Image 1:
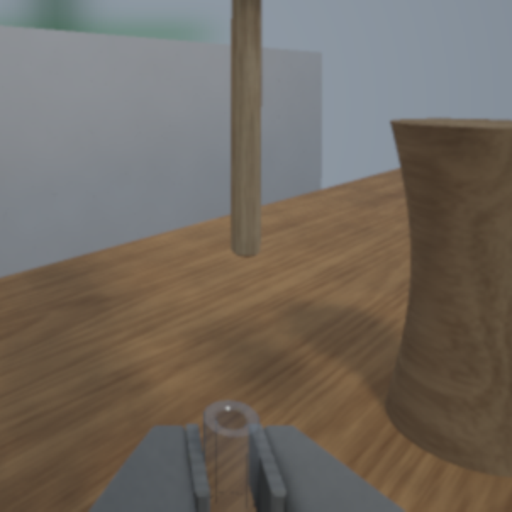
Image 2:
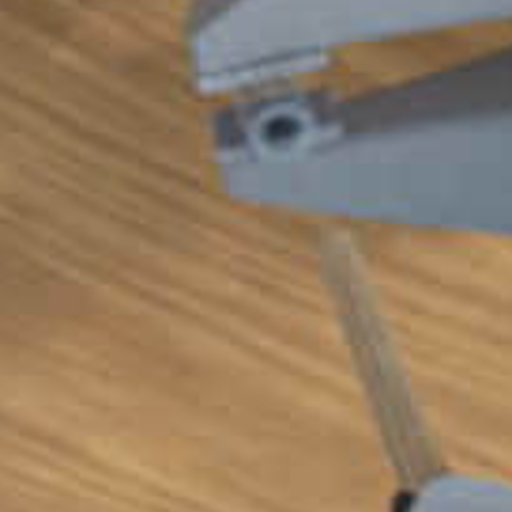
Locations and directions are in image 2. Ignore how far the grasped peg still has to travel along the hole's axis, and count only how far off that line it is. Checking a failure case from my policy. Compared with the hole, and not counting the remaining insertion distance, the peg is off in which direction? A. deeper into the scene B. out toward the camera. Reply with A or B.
B
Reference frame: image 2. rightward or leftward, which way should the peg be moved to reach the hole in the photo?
leftward
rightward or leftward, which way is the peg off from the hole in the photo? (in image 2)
rightward
